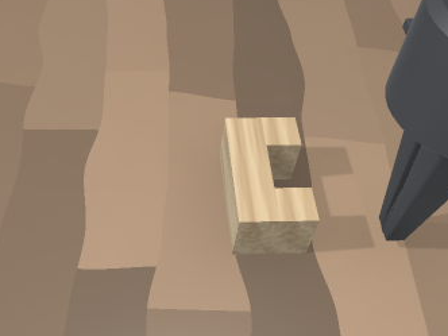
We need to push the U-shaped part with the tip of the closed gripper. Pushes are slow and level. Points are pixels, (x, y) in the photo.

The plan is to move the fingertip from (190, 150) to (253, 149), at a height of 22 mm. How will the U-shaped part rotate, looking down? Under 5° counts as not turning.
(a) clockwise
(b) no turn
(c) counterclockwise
a
